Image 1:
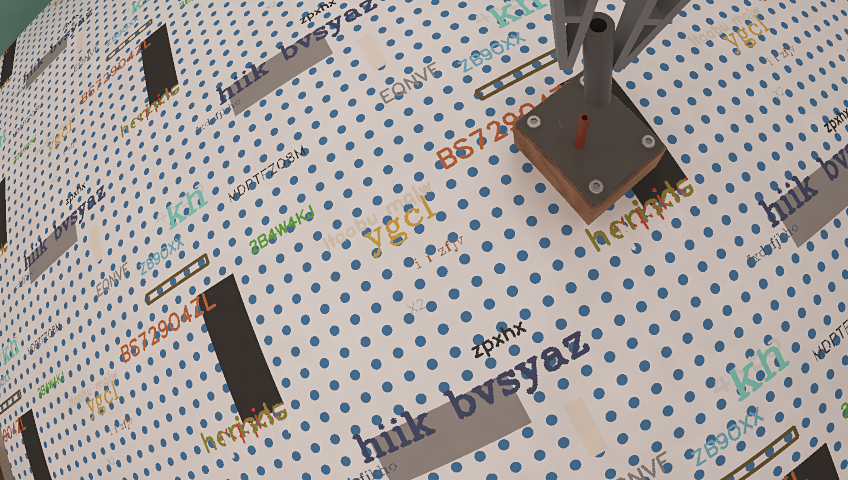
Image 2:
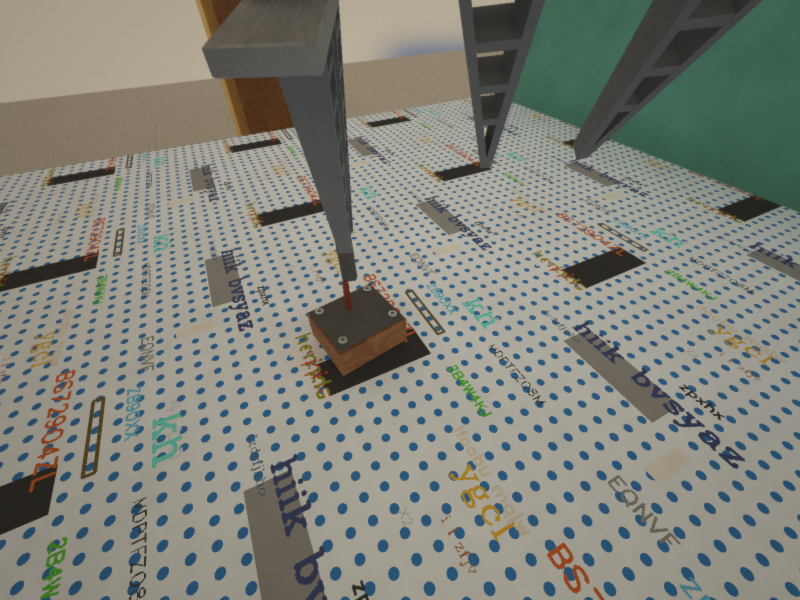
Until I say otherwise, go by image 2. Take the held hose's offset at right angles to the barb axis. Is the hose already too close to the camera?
Yes
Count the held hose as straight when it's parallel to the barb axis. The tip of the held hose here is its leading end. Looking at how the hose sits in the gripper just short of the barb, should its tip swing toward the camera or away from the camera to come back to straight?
Its tip should swing 6° away from the camera.
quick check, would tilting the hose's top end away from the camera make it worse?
yes
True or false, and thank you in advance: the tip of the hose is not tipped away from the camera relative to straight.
True
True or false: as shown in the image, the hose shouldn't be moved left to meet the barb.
False
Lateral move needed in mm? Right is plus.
-3.2 mm
